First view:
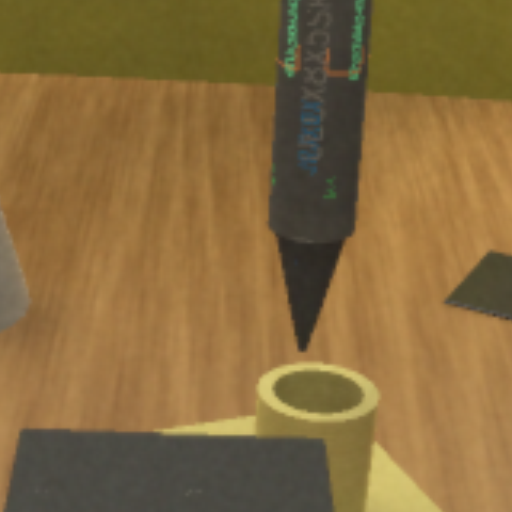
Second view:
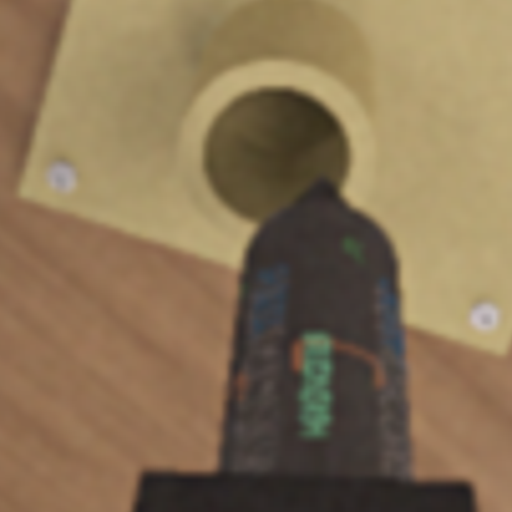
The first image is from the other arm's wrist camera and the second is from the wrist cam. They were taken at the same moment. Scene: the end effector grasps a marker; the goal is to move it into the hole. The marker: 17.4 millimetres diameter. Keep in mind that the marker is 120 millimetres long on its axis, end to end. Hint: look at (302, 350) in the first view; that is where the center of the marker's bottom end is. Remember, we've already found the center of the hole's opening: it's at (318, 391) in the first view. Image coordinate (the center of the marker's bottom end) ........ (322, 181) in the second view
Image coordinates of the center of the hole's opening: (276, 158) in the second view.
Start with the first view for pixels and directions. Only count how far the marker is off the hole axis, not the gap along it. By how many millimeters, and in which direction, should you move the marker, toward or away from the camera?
4.4 mm toward the camera
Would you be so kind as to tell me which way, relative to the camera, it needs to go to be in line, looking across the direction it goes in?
Toward the camera
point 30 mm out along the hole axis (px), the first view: (330, 256)
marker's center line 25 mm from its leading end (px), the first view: (310, 236)
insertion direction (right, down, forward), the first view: [-0.03, 0.89, 0.45]
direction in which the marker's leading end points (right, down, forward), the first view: [-0.03, 0.90, 0.43]
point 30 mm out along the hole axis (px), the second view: (262, 253)
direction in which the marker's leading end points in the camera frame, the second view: [0.04, -0.50, 0.87]
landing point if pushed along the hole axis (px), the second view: (324, 161)
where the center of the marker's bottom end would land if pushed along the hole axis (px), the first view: (299, 379)
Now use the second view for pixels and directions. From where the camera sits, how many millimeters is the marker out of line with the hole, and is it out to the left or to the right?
6.0 mm, to the right
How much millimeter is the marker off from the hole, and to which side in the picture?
6.0 mm to the right
